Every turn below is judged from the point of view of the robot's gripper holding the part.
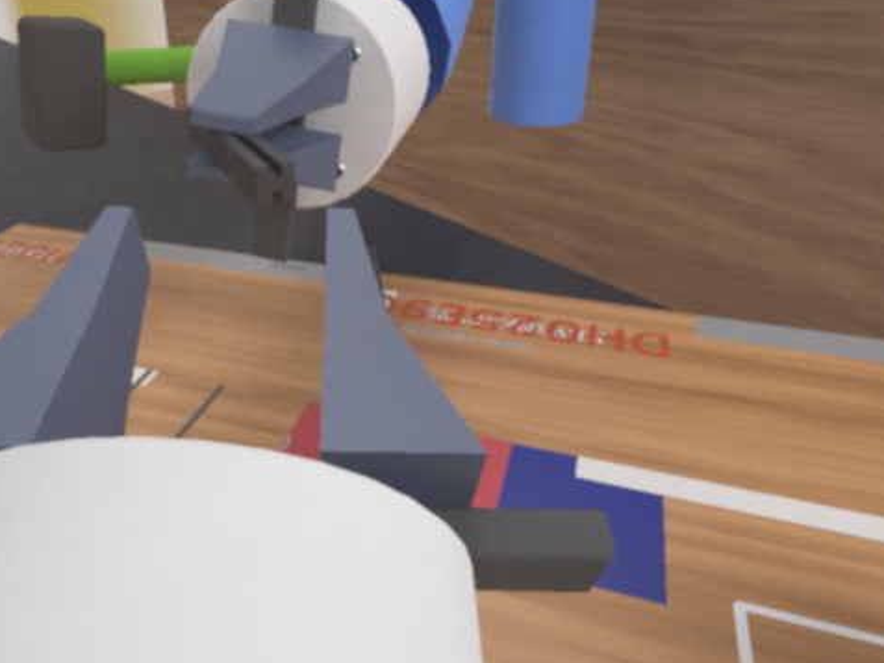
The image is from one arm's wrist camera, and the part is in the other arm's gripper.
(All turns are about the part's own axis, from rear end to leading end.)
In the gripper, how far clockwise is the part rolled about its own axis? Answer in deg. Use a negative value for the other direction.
8
